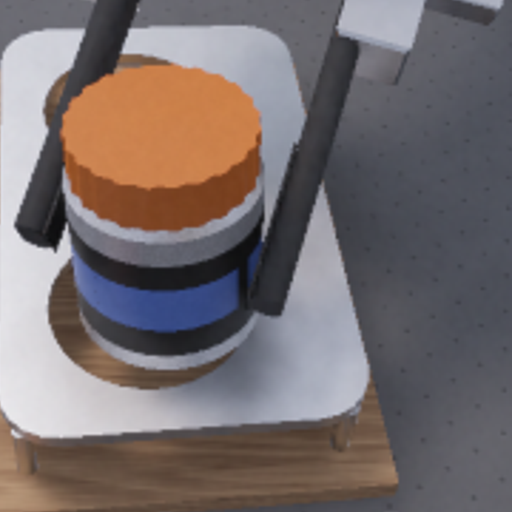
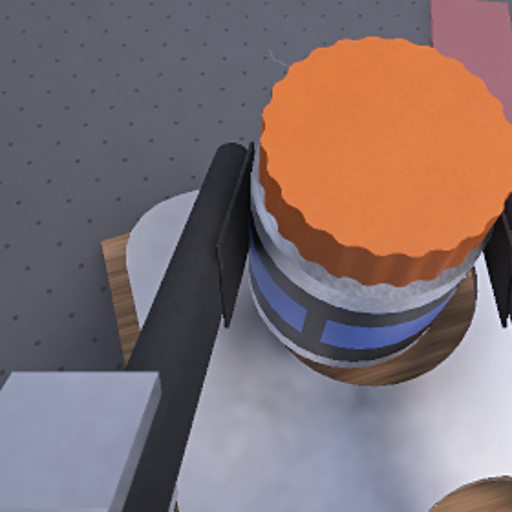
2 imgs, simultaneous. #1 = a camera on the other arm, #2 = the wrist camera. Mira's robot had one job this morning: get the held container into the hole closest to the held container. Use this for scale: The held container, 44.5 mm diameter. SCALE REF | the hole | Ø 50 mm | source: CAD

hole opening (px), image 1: (149, 304)
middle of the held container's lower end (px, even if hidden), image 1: (170, 304)
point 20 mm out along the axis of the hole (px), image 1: (150, 252)
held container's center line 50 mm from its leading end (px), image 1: (162, 146)
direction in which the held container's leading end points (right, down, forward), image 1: [0.00, 0.73, 0.69]
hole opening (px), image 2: (370, 275)
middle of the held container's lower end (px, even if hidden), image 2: (346, 269)
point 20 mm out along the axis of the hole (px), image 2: (376, 232)
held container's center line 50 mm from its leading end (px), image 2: (384, 156)
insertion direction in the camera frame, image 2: [-0.07, 0.63, 0.77]
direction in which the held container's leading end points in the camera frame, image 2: [-0.15, 0.57, 0.81]
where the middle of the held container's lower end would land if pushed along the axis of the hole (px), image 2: (346, 274)
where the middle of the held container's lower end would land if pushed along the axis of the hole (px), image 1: (170, 310)
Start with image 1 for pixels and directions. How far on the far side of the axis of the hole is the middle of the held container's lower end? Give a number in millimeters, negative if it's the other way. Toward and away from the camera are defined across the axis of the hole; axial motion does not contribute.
-1.5
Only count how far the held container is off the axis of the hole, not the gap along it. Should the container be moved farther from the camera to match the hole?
Yes
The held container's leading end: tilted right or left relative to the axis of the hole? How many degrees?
right, 4°
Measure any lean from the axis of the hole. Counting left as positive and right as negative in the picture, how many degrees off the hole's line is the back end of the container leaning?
4°
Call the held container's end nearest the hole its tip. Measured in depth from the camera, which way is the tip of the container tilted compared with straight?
Toward the camera
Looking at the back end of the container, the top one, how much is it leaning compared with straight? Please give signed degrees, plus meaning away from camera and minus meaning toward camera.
+5°
